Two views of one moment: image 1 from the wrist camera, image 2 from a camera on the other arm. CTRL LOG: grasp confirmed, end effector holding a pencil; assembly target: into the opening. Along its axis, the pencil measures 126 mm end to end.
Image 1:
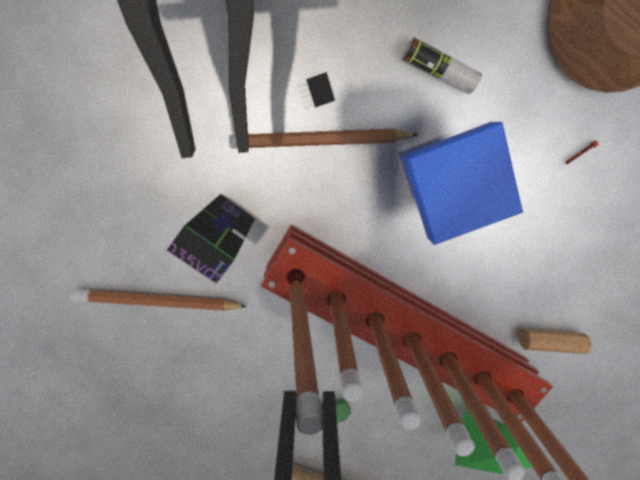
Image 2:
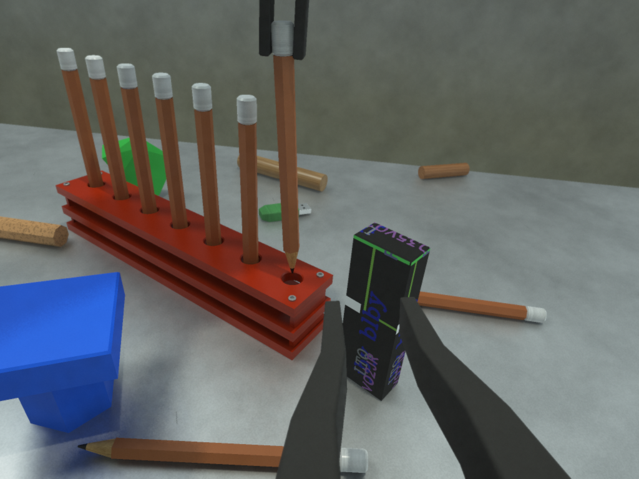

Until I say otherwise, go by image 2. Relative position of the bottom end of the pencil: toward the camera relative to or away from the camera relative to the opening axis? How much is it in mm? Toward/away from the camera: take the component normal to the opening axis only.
0 mm

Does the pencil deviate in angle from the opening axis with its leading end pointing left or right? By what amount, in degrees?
4° right

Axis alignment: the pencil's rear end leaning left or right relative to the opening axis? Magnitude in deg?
4° left

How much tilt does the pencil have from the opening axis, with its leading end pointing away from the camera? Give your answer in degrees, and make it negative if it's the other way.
-1
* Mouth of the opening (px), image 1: (295, 277)
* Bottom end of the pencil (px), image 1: (295, 279)
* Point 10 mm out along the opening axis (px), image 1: (295, 283)
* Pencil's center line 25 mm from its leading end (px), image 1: (297, 296)
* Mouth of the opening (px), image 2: (292, 277)
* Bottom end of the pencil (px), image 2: (292, 272)
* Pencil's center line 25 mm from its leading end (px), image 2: (290, 234)
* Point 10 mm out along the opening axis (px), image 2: (292, 263)
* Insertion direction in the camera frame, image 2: [-0.07, 0.84, 0.53]
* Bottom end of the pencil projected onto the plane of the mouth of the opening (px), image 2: (292, 277)
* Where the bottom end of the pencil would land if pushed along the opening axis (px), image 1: (295, 277)

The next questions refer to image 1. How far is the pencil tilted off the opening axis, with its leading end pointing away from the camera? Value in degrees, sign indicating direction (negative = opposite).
0
